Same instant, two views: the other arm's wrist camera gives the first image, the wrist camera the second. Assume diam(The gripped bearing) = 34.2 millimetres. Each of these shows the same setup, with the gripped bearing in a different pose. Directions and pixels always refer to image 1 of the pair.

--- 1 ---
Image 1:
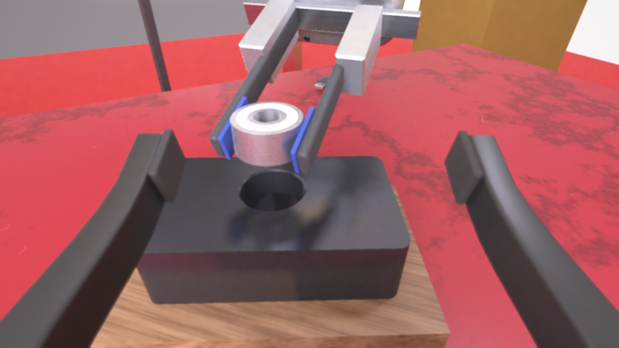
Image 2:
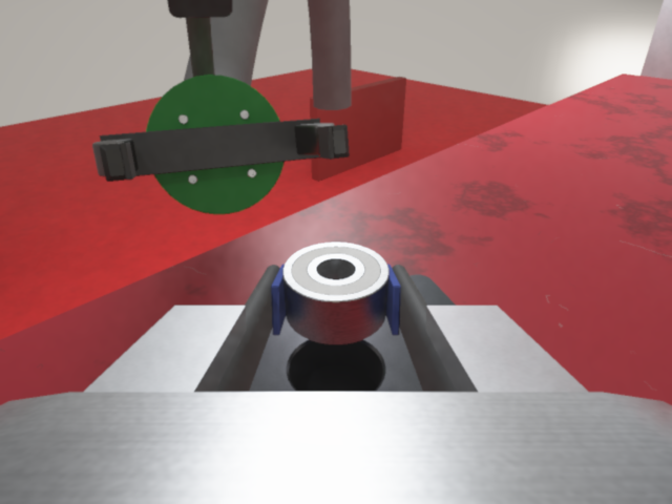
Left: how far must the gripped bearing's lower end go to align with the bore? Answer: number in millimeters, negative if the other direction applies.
0.0

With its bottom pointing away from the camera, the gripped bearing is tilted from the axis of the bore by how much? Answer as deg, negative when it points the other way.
0

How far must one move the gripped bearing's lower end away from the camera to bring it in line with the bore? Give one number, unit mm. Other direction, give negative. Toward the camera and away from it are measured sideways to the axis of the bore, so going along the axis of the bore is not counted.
0.0

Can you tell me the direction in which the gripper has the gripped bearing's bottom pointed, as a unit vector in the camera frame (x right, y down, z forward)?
[-0.01, 0.82, 0.58]

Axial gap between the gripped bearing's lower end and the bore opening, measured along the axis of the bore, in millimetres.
26.3 mm

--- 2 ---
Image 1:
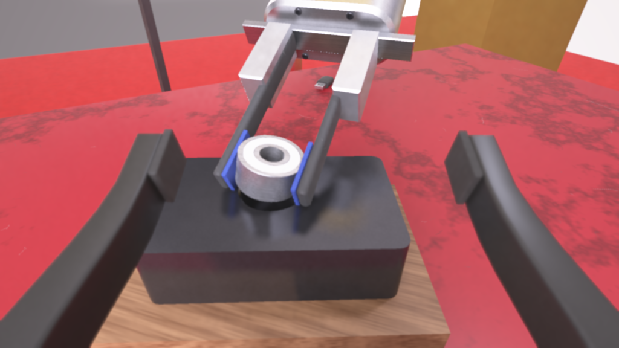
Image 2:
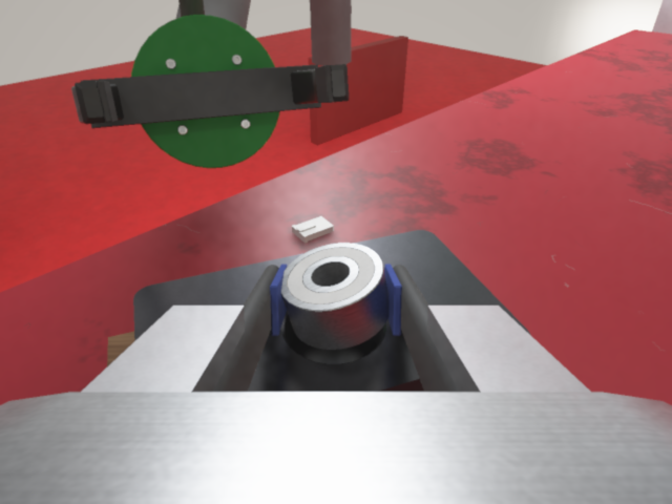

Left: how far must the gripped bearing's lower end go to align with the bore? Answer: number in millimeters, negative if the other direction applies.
-2.1

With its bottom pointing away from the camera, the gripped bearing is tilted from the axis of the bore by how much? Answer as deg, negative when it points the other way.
5

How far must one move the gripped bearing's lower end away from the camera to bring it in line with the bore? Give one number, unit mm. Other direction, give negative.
-1.2

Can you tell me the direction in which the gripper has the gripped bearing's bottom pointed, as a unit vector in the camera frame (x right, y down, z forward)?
[-0.20, 0.76, 0.62]

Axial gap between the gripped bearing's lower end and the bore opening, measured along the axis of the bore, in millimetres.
5.7 mm

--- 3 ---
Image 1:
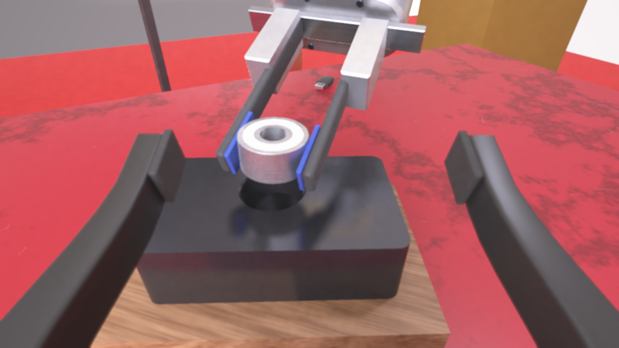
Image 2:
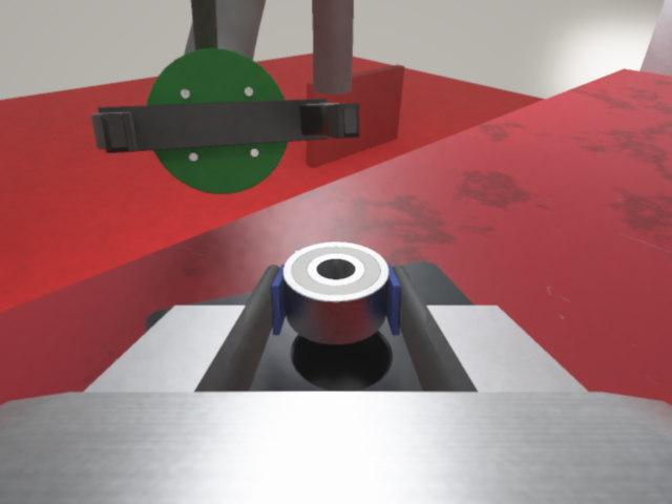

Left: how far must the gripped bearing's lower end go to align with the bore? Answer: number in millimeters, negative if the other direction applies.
1.9

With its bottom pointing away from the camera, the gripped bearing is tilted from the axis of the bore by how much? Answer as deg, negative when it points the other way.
2

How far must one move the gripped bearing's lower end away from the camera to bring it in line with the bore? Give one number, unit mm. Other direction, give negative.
2.2

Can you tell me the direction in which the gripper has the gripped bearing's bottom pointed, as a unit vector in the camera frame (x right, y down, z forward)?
[-0.04, 0.80, 0.60]

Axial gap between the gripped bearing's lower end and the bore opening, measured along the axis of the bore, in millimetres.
18.3 mm

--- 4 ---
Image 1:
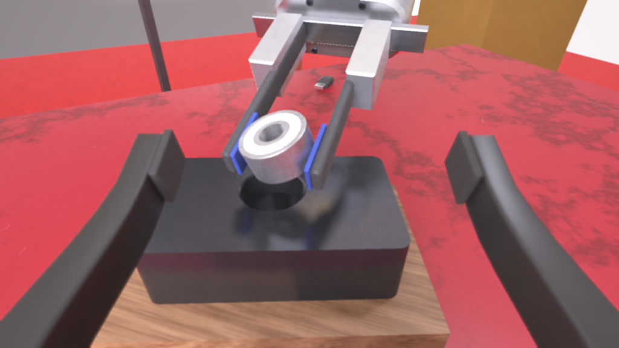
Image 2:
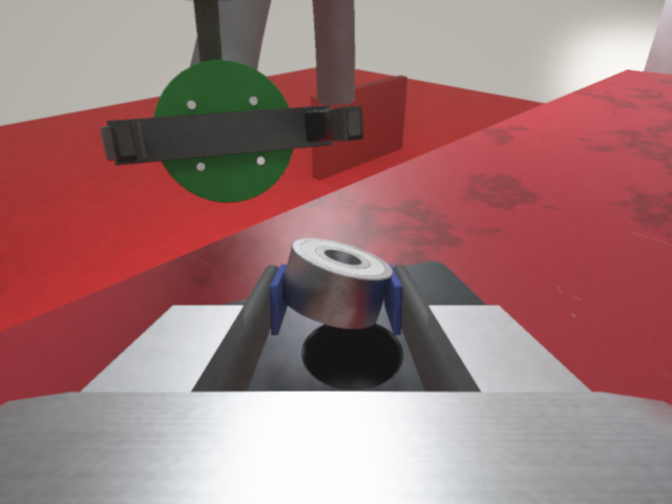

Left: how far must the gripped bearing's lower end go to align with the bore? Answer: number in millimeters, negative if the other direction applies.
7.2

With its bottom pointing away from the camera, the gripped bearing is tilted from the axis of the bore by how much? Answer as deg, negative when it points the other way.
6

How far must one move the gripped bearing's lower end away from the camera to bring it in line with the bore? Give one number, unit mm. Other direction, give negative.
3.6

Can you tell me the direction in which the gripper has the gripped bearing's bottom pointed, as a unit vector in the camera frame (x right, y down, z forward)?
[0.32, 0.68, 0.66]

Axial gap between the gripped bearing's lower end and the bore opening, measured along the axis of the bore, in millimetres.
21.6 mm
